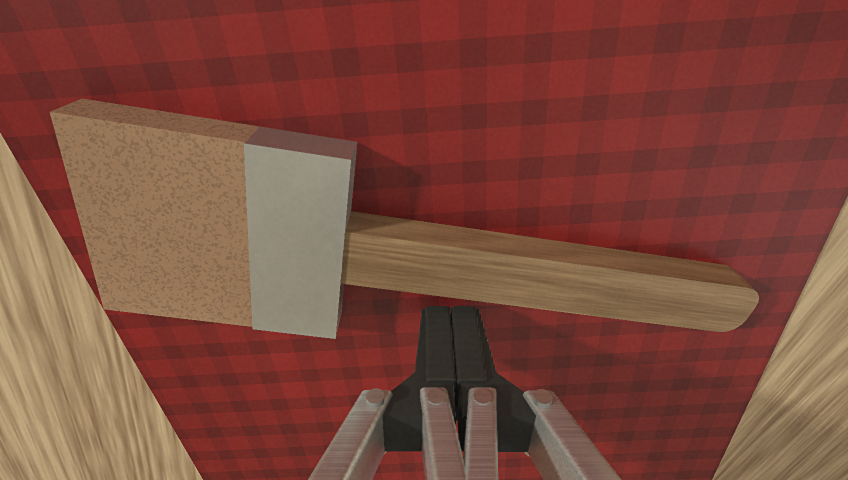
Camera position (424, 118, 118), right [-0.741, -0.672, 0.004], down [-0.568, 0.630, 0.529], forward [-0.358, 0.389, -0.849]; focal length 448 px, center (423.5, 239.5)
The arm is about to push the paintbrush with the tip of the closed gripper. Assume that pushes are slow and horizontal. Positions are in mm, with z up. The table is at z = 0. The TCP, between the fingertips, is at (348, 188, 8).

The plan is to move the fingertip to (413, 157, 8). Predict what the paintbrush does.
It slides, and turns counterclockwise by about 40° (seen from above).

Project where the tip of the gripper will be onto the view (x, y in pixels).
(349, 128)

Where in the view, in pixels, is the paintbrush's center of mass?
(349, 248)

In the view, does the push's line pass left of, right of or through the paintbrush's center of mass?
Right of it

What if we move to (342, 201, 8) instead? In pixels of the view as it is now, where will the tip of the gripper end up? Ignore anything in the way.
(438, 356)
